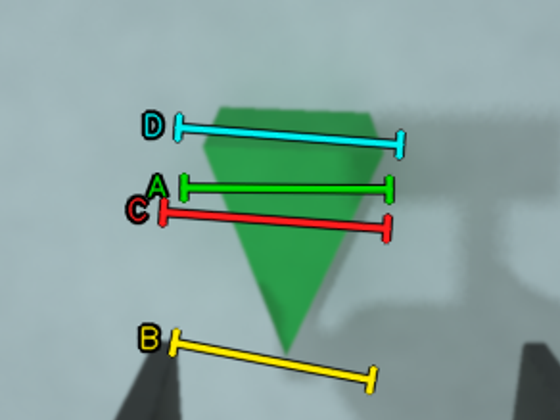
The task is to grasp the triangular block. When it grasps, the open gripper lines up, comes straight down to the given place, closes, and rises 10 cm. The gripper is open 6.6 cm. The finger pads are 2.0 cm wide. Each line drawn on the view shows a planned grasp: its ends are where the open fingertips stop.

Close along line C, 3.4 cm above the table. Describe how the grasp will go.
It's held firmly, and lifts cleanly.
